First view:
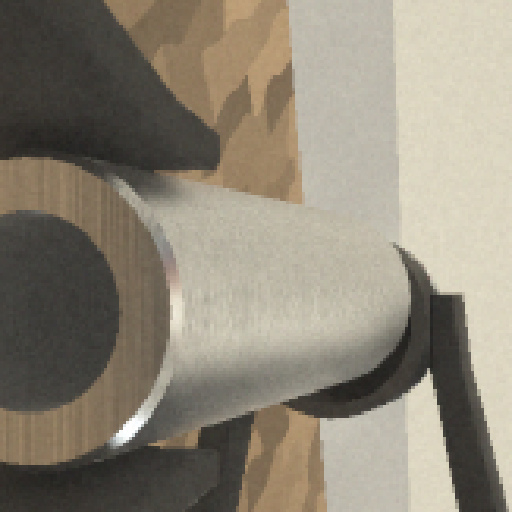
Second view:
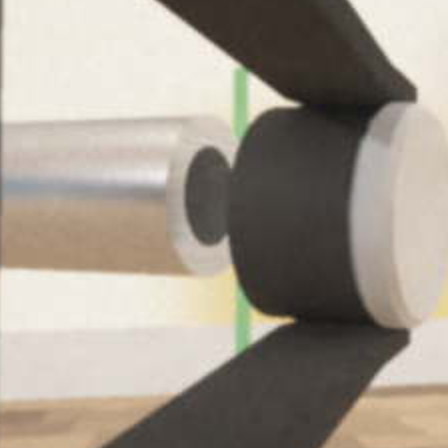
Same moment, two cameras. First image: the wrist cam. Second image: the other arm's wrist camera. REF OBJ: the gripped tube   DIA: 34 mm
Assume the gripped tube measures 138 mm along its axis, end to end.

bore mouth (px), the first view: [329, 323]
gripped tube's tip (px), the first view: [325, 298]
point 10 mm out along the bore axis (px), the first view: [319, 323]
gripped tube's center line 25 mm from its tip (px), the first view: [294, 299]
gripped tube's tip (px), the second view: [211, 196]
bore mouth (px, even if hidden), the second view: [280, 212]
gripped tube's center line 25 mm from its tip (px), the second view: [110, 196]
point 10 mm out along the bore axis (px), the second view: [235, 211]
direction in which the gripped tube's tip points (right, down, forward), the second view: [0.94, 0.02, -0.35]
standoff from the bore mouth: 18.8 mm
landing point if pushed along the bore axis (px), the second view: [292, 198]
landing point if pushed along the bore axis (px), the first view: [343, 299]
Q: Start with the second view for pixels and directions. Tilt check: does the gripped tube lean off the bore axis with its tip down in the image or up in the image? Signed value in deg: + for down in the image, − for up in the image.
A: -1
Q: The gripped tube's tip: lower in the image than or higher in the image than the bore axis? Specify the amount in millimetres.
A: 2.9 mm higher
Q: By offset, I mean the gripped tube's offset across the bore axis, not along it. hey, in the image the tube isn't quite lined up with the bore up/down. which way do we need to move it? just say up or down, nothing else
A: down
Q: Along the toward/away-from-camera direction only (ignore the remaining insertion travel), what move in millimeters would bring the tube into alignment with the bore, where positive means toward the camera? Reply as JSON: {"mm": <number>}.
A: {"mm": 5.2}
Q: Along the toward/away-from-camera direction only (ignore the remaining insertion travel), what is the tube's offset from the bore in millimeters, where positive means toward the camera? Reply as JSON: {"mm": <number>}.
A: {"mm": -5.2}
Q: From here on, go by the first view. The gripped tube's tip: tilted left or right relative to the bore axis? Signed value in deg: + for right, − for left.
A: 1
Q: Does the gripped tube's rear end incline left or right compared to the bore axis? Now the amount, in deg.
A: 1° left
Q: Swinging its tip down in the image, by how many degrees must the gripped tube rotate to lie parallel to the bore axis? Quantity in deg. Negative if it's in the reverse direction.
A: 1
